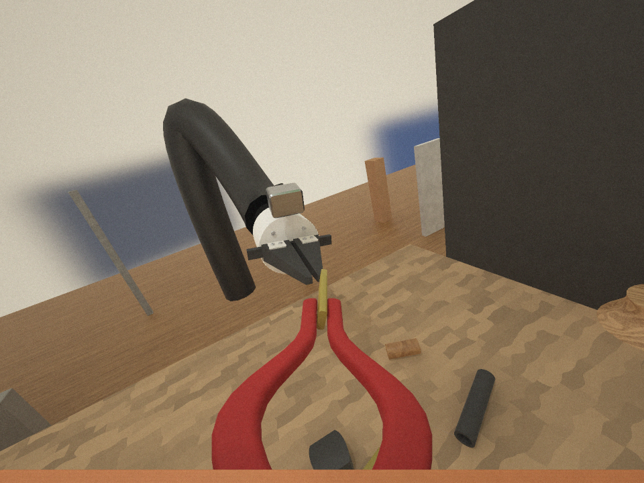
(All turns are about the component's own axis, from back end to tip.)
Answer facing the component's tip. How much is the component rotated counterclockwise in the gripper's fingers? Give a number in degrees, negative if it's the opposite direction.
10
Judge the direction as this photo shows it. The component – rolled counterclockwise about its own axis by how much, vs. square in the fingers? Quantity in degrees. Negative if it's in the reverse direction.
-10
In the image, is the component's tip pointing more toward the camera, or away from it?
Away
